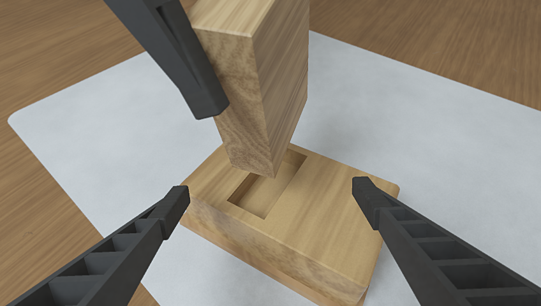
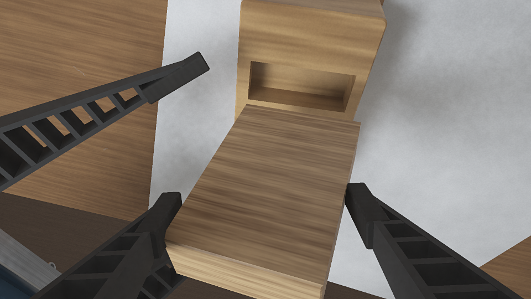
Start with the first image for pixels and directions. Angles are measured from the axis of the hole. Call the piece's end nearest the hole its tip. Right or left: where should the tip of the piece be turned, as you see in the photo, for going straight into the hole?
left
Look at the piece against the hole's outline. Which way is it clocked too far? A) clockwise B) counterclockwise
B
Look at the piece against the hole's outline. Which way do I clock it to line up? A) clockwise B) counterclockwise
A
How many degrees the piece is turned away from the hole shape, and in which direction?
9° counterclockwise
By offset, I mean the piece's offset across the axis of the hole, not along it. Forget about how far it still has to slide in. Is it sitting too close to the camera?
No
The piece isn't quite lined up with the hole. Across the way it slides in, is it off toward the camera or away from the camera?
away
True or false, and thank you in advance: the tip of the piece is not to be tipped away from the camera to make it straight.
True
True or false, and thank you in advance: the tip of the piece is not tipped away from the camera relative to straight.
False
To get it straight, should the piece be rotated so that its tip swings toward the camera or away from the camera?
Toward the camera
